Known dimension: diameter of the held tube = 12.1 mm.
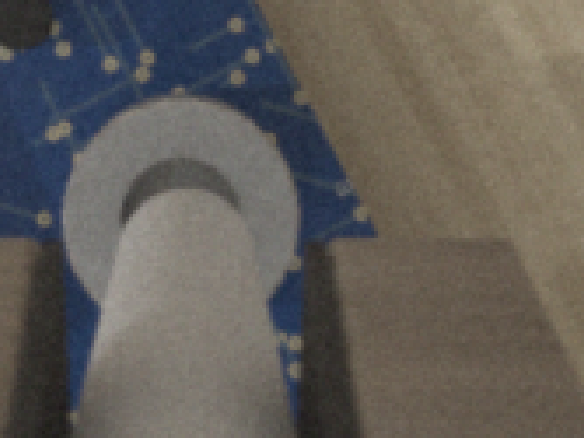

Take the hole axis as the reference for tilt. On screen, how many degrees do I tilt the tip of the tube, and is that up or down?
3°, down

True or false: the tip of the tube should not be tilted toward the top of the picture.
True

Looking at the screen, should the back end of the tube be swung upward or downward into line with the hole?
upward

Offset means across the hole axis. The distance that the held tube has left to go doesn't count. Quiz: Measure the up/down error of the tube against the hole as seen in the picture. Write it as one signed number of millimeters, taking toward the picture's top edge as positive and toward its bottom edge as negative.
-1.2 mm

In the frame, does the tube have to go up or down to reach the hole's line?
It has to go up in the frame.
